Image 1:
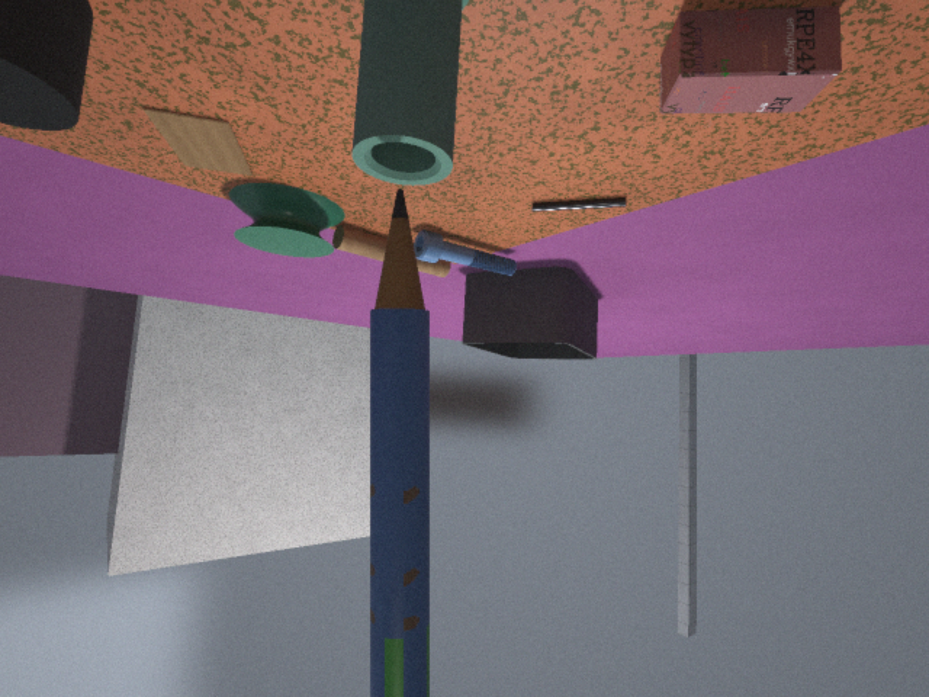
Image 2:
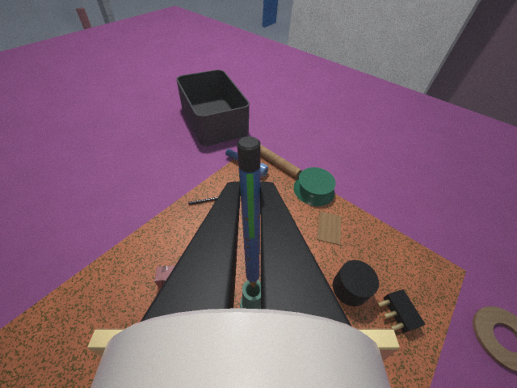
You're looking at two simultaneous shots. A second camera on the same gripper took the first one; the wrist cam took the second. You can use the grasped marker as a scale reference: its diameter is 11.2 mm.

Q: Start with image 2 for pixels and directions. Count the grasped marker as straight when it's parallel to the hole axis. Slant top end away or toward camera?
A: toward

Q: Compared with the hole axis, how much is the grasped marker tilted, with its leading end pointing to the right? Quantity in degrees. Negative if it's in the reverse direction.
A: +3.5

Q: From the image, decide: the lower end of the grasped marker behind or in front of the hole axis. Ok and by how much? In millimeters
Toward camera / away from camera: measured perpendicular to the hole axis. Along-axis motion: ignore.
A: in front, 1.4 mm

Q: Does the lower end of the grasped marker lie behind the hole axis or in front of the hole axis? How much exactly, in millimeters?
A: in front, 1.4 mm
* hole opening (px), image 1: (403, 162)
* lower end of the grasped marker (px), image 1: (400, 189)
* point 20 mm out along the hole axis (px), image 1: (396, 264)
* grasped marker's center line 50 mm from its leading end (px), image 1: (400, 455)
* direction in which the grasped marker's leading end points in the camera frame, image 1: [0.00, -1.00, 0.00]
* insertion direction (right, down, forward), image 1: [0.05, -0.99, 0.10]
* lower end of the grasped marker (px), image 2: (253, 288)
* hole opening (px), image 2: (253, 289)
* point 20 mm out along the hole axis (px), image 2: (253, 280)
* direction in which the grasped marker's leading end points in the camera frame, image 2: [0.00, 0.71, 0.70]
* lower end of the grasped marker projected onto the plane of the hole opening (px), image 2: (253, 291)
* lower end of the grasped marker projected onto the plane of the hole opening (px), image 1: (402, 159)

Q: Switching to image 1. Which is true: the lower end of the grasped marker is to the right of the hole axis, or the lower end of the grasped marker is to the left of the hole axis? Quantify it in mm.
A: left, 0.2 mm
